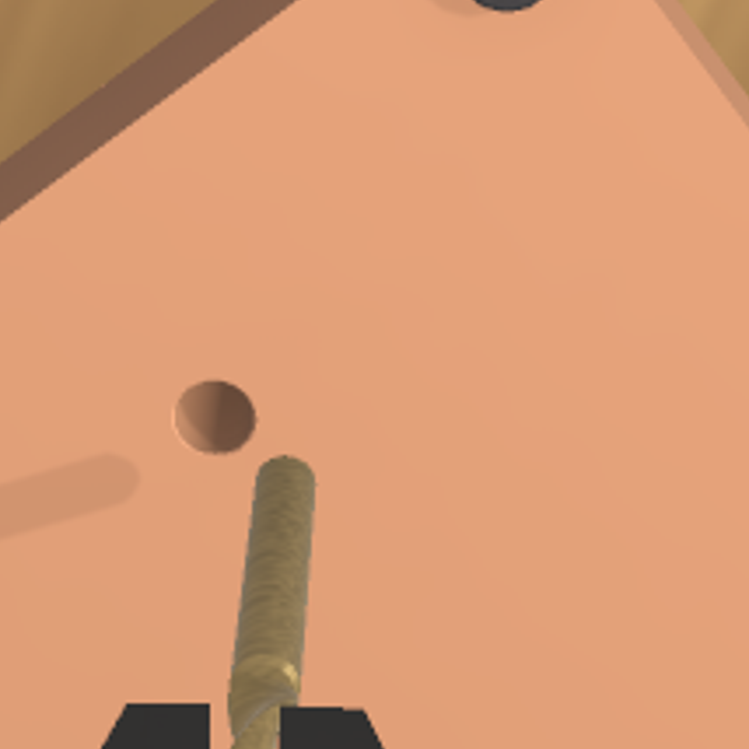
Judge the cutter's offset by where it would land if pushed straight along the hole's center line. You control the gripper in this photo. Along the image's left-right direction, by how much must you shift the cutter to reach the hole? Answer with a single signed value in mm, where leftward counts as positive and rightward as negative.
+5 mm

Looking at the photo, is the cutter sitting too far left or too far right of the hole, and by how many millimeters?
Too far right, 5 mm
